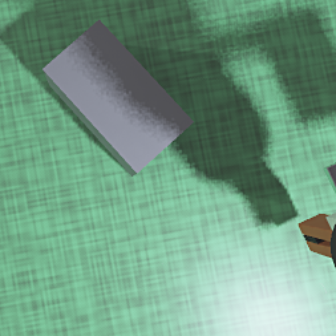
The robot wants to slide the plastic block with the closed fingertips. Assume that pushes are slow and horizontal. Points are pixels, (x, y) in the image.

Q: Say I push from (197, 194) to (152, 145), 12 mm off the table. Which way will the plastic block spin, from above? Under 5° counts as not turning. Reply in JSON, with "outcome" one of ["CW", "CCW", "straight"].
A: {"outcome": "straight"}
